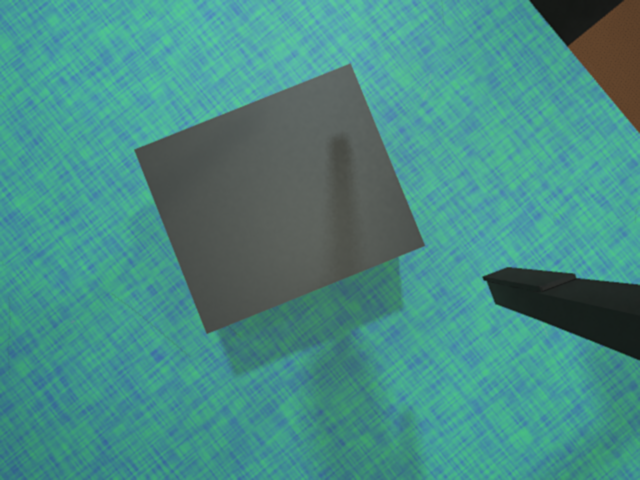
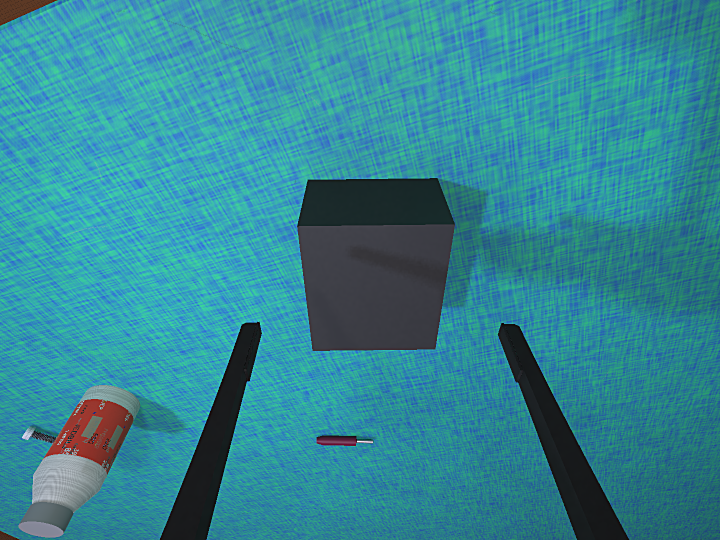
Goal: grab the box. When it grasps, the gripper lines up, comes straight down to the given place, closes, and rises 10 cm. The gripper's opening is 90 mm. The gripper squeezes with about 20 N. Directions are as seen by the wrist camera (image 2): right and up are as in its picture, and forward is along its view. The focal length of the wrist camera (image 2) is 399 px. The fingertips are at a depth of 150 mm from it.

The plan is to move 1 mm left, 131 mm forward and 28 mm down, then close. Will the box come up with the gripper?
No.

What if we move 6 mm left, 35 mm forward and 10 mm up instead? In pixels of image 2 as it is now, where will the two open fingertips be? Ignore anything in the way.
[266, 294] and [459, 295]
